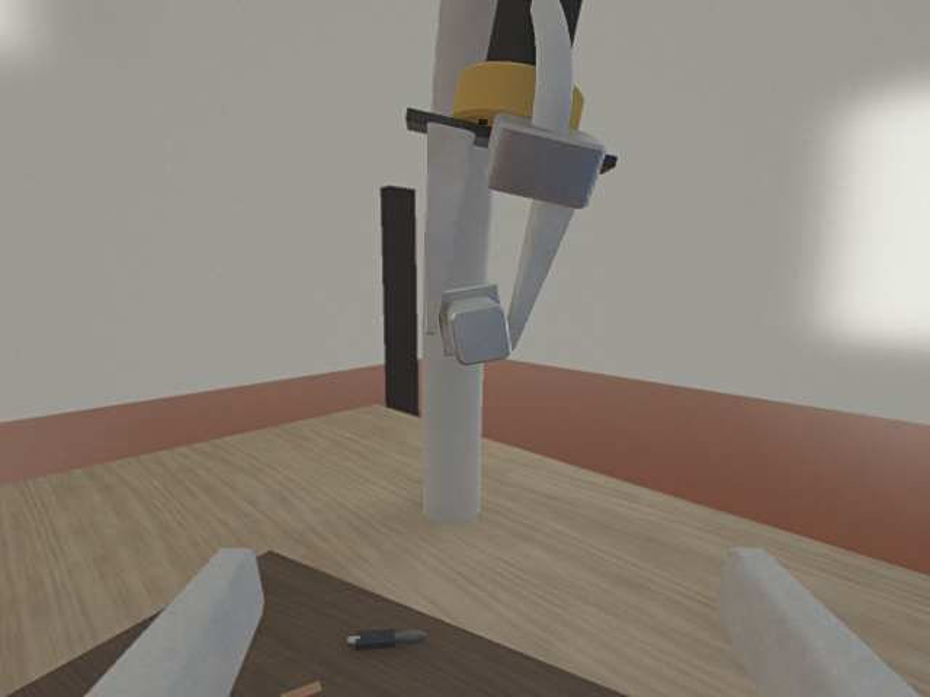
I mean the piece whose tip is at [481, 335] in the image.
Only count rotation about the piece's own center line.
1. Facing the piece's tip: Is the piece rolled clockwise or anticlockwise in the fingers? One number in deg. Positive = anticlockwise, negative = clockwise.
21
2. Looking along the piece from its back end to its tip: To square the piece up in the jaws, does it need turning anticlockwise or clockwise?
anticlockwise
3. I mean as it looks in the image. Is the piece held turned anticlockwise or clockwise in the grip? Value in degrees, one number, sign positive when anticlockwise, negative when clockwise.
21
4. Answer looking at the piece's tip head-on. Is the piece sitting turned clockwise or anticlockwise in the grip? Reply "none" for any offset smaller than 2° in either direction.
anticlockwise
